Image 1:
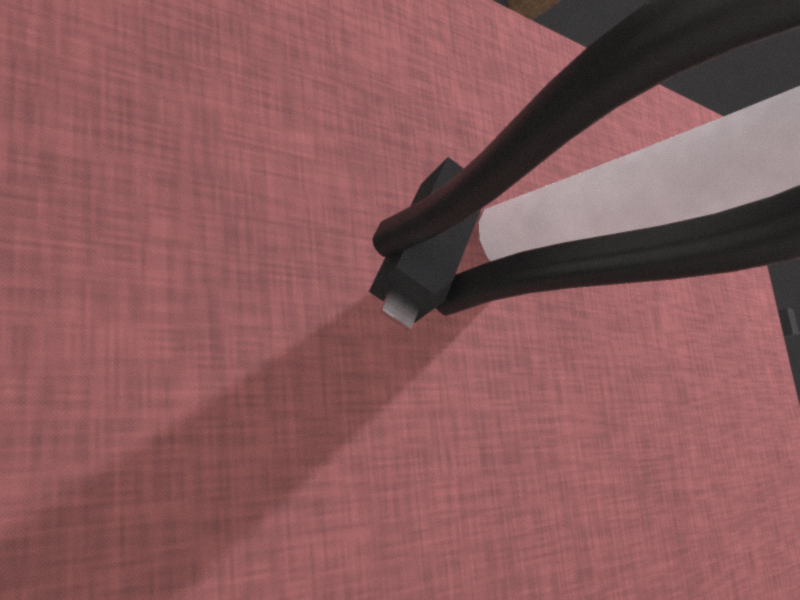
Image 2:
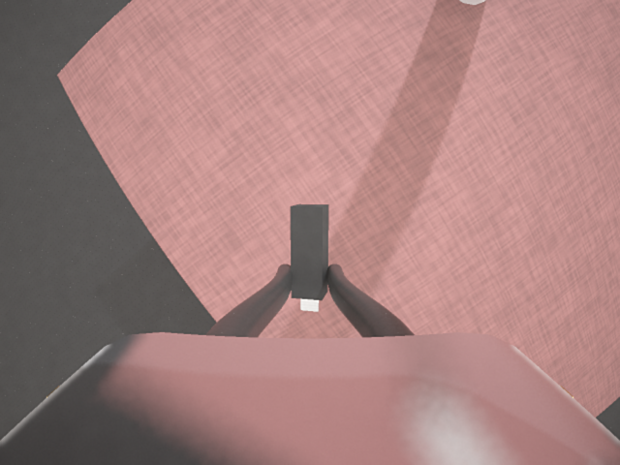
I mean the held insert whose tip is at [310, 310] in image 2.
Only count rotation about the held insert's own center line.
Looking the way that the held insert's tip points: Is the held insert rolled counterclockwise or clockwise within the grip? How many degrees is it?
Clockwise, 14°
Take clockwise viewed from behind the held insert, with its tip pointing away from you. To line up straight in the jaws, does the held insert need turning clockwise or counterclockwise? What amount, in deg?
Counterclockwise, 14°
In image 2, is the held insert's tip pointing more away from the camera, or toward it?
Away
